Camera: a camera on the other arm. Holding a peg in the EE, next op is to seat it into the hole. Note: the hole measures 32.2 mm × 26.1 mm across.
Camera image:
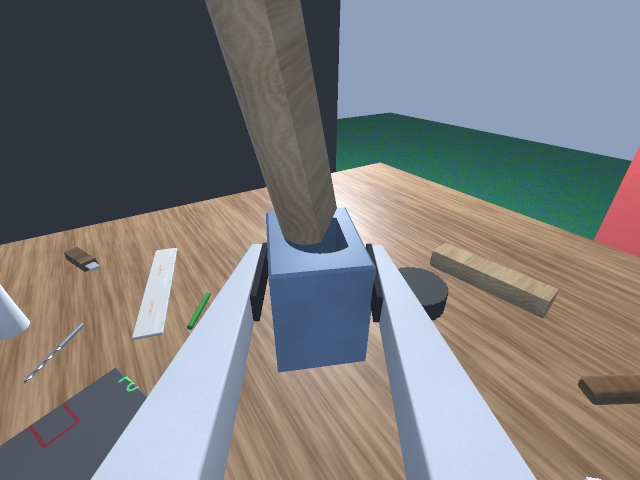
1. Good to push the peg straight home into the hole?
No. Tilt the peg's rear end 10.4° to the right and 8.7° further from the camera, pivoting on its tip. Twist it 28.7° anticlockwise, as seen from its rear end. Move the peg 3 mm to the right and 3 mm nearer to the camera. Then push it straight in.
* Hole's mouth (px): (320, 233)
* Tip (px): (312, 223)
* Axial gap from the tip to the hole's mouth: 4 mm
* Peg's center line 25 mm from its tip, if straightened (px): (311, 168)
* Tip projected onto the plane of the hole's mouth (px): (312, 230)
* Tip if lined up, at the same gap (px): (320, 226)
